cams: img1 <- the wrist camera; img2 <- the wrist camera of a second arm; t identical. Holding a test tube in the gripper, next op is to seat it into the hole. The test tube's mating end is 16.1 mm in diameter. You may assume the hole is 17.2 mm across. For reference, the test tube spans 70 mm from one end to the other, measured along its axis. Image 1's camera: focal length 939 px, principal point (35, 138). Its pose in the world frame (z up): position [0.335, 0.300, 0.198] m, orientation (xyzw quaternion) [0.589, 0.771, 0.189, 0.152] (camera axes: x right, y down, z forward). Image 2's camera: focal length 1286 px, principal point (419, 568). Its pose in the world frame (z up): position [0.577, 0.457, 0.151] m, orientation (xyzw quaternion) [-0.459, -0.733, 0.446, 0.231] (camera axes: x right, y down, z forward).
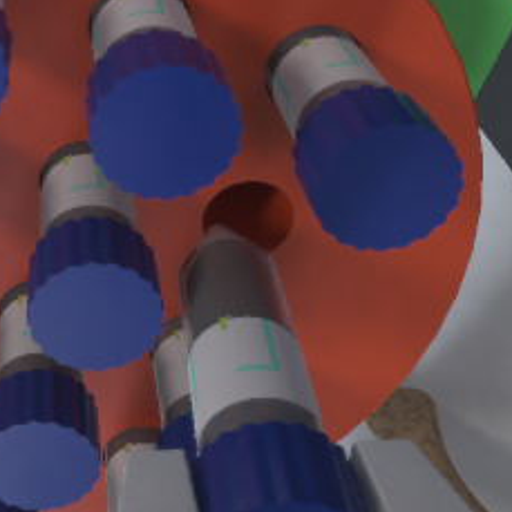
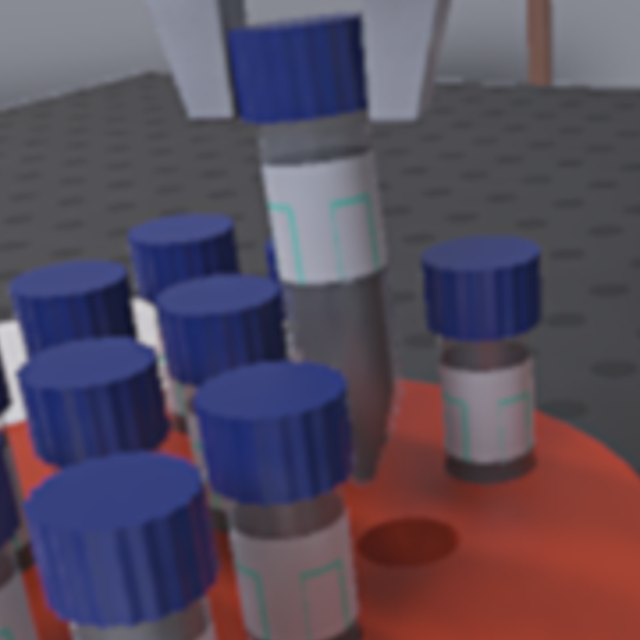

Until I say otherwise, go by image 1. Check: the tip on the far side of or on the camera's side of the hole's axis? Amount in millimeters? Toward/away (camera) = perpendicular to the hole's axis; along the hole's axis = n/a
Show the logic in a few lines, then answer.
Image 1: tip at (218, 234), hole at (247, 220)
Image 2: tip at (365, 482), hole at (408, 541)
Let g be the gap along the axis, d the offset away from image 1's camera, and s the offset to the right in image 1
s ≈ -5.8 mm
In image 1 it looks 0.8 mm out along the axis: 0.57 g + 0.82 d + 0.02 s = 0.8
In image 2 it looks 10.3 mm out along the axis: 0.88 g - 0.48 d + 0.03 s = 10.3
Solving: g = 9.1 mm, d = -5.2 mm
Answer: camera's side, 5.2 mm
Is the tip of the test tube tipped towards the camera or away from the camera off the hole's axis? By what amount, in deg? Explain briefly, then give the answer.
Tip at (218, 234)
50 mm back along its center line: (260, 436)
If it were straight, that would be at (280, 451)
The difference has a component of 18.0 px towards the camera
At about 5.63 px/mm, that's 18.0 / 5.63 = 3.2 mm
Its back end leans asin(3.2 / 50) = 4° that way, so its tip points away from the camera
Answer: away, 4°
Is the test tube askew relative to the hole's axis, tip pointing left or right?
right
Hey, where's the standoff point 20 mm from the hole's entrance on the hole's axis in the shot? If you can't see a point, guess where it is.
(270, 286)
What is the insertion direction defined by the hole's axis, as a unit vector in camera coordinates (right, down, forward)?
[0.01, -0.47, 0.88]
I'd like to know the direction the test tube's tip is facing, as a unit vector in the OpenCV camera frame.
[0.07, -0.43, 0.90]
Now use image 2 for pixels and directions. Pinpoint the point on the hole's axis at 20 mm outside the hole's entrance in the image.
(398, 429)
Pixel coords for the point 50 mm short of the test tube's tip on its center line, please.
(319, 169)
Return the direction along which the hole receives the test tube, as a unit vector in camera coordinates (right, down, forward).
[0.07, 0.87, 0.50]
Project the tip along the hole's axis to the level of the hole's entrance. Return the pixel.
(370, 531)
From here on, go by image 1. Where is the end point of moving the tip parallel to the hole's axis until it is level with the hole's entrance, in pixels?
(210, 207)
